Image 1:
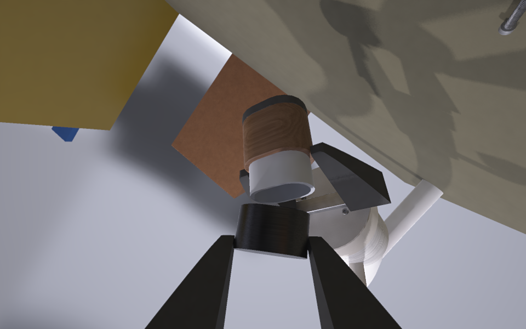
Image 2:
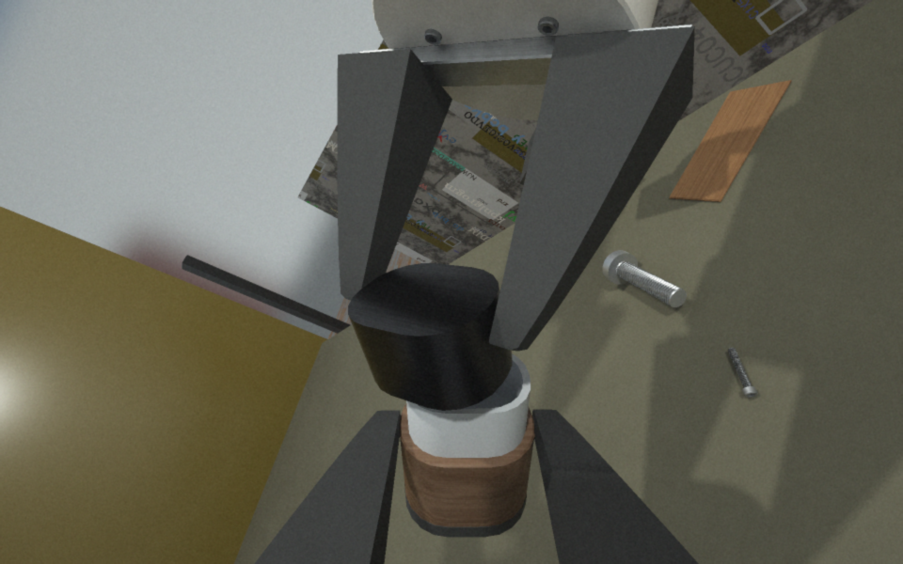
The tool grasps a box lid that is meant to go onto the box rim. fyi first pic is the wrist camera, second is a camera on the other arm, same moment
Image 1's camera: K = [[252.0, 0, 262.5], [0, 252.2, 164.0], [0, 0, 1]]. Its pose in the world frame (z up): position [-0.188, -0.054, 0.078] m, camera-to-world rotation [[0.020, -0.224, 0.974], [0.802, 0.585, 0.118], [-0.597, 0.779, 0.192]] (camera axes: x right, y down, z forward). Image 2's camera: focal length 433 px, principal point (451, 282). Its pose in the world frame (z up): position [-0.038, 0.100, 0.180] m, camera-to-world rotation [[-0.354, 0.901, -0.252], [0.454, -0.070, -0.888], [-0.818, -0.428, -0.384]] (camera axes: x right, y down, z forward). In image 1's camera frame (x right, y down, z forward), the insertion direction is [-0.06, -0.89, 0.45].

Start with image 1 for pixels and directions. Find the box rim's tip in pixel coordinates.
(282, 193)
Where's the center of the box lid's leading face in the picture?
(274, 211)
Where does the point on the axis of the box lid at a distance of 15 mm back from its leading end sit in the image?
(271, 237)
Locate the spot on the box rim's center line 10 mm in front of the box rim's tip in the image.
(283, 210)
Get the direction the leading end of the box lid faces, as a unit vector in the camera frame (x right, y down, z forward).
[0.13, -0.92, 0.37]
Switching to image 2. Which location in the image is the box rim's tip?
(467, 377)
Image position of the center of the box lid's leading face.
(441, 363)
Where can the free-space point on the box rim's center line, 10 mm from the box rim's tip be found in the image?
(467, 352)
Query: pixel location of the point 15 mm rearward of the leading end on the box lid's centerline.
(429, 322)
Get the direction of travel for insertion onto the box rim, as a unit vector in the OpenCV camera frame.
[0.01, 0.85, 0.52]
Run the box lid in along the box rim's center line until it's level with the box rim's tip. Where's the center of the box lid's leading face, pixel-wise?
(442, 385)
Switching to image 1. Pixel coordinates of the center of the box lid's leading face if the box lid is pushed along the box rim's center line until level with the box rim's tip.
(273, 198)
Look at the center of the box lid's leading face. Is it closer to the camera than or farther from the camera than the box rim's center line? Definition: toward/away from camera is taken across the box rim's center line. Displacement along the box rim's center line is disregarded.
farther
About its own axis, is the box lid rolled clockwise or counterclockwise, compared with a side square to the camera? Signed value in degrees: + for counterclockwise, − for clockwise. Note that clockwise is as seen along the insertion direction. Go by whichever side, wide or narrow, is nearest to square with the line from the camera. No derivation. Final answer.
-1
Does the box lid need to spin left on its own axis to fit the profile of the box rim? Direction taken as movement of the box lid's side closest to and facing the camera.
yes
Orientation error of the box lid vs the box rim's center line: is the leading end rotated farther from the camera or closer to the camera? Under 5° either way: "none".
none
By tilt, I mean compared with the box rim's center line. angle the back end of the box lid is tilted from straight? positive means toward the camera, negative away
-4°
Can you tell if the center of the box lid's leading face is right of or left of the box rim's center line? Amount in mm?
5.4 mm left
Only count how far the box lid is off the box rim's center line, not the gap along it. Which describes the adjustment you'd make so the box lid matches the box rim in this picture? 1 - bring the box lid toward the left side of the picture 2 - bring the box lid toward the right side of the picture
2
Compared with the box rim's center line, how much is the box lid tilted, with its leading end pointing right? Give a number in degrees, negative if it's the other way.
12
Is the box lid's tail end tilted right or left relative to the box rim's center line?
left
